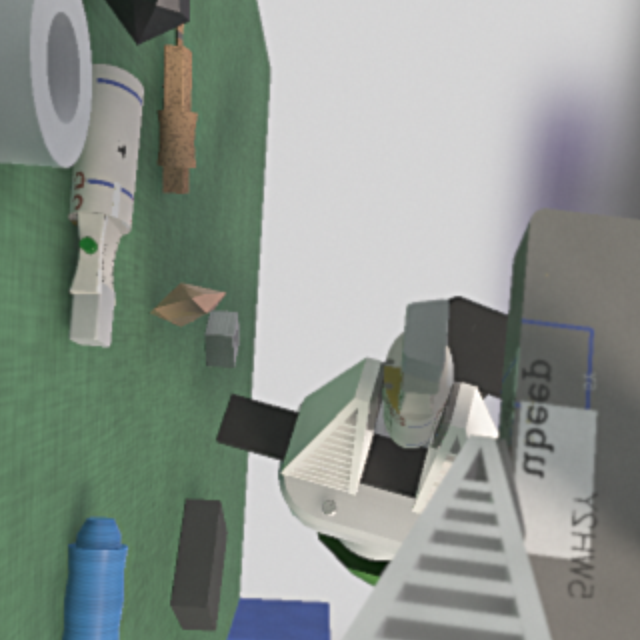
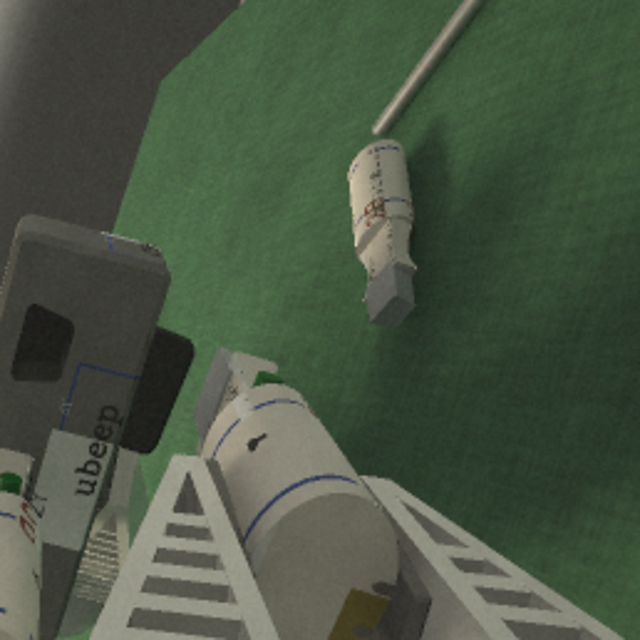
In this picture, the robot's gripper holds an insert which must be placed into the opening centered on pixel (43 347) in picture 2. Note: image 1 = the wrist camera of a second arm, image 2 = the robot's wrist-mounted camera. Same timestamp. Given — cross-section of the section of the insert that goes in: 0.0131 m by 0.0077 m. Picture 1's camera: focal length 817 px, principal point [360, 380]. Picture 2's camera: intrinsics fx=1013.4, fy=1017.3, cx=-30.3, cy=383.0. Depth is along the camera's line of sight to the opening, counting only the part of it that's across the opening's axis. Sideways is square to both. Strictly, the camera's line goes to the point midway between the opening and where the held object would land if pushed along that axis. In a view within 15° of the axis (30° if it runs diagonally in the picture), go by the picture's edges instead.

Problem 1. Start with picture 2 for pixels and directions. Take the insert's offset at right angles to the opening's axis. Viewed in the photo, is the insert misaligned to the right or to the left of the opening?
Right
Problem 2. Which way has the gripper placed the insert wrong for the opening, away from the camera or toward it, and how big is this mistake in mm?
Away from the camera, 12.2 mm.
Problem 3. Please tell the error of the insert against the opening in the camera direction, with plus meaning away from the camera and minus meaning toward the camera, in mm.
+12.2 mm
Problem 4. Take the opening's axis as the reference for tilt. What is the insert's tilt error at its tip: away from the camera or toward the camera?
The tip is off by 3° away from the camera.
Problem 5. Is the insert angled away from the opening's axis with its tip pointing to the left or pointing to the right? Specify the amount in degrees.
0°
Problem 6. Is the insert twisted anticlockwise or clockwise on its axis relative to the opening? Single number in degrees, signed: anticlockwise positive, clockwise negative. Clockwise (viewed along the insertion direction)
-2
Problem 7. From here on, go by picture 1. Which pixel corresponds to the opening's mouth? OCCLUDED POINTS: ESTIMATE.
[605, 359]
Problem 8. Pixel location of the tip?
[426, 331]
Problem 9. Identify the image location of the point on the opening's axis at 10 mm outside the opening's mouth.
[589, 375]
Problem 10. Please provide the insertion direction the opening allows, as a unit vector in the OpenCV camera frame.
[0.01, -0.28, -0.96]
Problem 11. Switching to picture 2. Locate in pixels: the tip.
[226, 388]
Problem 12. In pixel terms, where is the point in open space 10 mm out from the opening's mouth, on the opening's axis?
[42, 366]
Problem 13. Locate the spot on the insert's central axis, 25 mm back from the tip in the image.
[249, 439]
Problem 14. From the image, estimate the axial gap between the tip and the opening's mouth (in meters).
0.0027 m
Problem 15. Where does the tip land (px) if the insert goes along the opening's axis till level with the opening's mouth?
[223, 382]
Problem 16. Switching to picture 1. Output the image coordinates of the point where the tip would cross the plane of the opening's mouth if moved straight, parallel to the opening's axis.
[427, 325]
